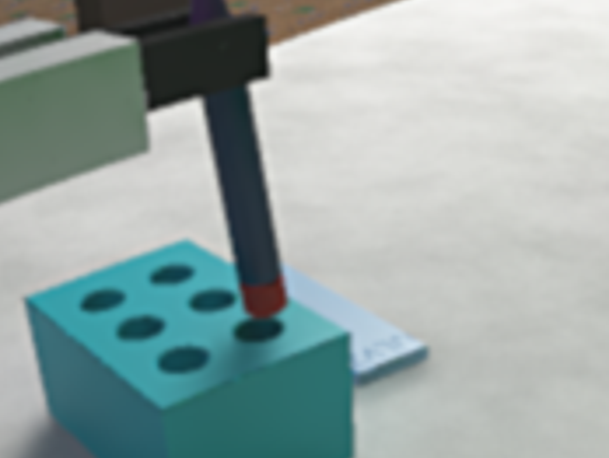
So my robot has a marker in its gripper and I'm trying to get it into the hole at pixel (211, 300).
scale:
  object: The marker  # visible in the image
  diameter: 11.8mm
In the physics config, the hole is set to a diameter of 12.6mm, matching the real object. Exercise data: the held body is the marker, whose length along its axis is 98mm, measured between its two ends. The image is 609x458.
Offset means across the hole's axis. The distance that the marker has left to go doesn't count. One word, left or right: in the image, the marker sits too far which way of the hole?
right
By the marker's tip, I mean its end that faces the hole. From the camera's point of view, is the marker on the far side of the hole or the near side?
The near side
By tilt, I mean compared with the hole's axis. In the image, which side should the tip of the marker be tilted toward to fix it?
Left
